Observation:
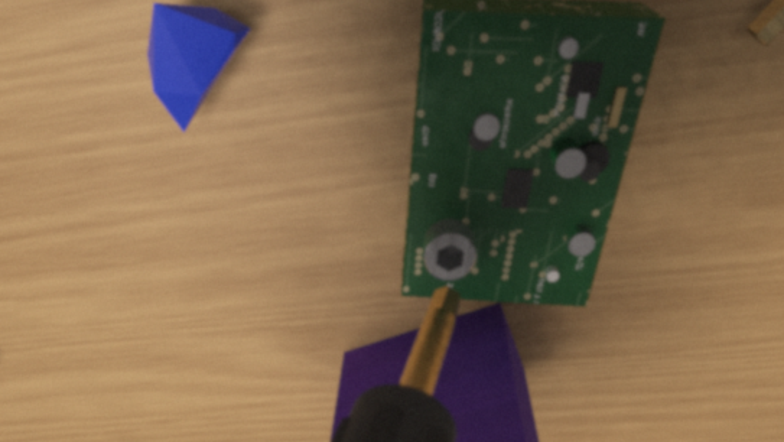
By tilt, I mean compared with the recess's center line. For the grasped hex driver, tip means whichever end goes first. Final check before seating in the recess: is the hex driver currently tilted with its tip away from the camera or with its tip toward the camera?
It is tilted with its tip 2° toward the camera.
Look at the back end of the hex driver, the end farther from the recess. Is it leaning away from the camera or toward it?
Away
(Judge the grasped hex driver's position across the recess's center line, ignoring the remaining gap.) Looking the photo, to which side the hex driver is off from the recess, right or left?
Left
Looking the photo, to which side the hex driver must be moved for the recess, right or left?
Right
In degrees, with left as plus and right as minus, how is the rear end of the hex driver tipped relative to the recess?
+13°
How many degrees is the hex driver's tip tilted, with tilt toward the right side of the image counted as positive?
13°
